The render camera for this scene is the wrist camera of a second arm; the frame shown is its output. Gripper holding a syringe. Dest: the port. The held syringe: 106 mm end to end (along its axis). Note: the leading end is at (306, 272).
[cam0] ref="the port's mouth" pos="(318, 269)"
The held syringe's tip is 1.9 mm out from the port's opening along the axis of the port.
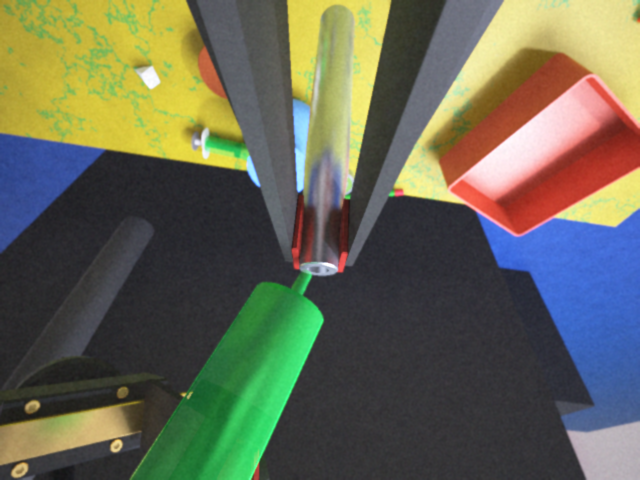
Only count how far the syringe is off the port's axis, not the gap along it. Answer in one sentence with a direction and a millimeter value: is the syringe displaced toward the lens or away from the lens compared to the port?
It is displaced 2 mm toward the lens.
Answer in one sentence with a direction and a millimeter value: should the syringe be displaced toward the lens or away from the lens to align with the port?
It should be displaced 2 mm away from the lens.
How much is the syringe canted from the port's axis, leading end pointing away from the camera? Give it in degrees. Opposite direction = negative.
14.6
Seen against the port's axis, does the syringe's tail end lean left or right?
Left
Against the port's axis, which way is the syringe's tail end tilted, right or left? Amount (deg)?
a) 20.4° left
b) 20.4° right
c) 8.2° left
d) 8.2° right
a
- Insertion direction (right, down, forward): [0.07, -0.91, 0.40]
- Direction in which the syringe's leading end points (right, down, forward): [0.40, -0.71, 0.58]
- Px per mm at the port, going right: 2.9
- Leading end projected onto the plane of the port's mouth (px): (307, 267)
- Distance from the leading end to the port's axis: 4 mm
